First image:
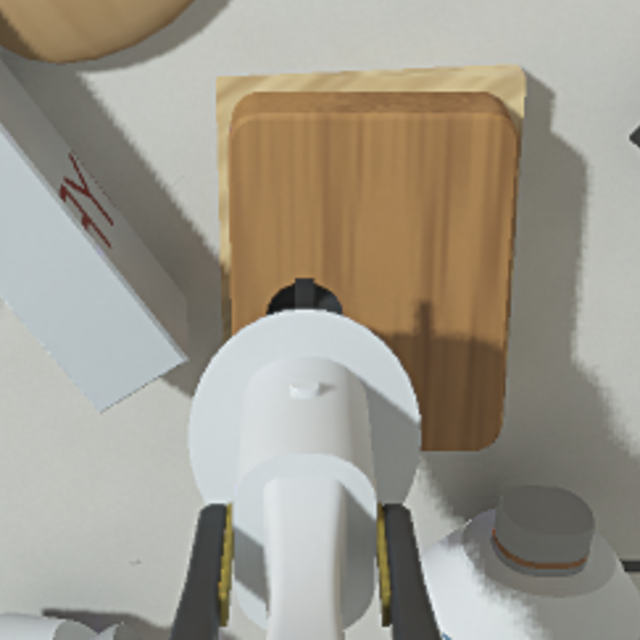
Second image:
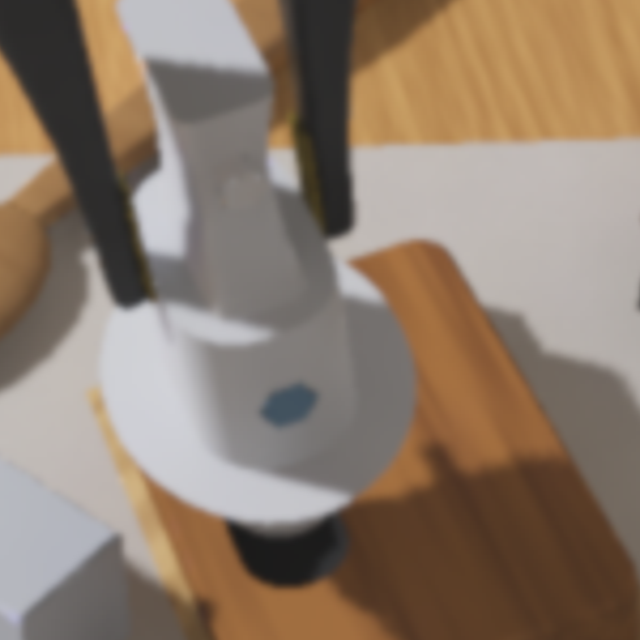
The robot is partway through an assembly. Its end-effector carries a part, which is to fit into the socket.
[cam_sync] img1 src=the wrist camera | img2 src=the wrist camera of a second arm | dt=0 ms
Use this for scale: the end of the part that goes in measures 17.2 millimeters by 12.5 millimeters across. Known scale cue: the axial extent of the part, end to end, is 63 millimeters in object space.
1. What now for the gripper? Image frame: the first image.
It's lined up and straight, so slide it straight in.
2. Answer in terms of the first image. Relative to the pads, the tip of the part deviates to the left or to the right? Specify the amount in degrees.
0°
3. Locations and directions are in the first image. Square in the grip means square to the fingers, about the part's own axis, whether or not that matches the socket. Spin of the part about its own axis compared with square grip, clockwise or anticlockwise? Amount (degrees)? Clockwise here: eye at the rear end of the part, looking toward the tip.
0°
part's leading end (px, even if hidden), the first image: (304, 362)
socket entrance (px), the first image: (304, 328)
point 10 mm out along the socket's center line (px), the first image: (304, 365)
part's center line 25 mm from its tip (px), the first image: (304, 475)
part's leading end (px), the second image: (276, 479)
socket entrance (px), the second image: (286, 529)
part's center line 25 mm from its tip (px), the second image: (247, 327)
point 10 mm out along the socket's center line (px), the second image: (275, 473)
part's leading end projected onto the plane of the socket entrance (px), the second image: (286, 530)
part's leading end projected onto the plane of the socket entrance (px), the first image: (304, 329)
